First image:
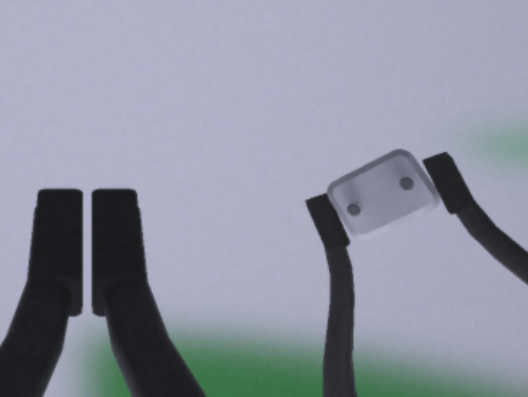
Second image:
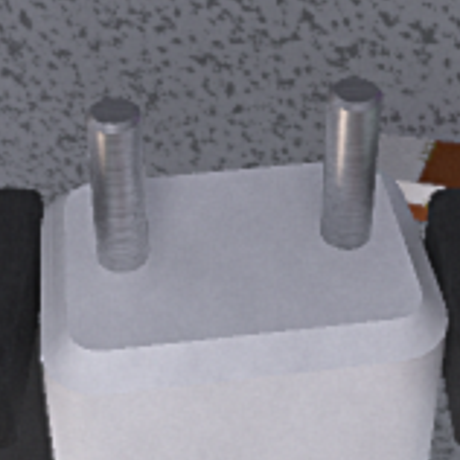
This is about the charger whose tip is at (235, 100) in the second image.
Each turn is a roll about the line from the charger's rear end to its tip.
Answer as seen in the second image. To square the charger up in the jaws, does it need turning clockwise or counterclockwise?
clockwise
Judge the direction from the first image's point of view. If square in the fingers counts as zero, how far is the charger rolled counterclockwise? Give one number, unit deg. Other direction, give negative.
+8
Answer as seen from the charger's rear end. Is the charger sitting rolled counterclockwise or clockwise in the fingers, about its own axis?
clockwise
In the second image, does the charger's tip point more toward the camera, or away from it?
toward
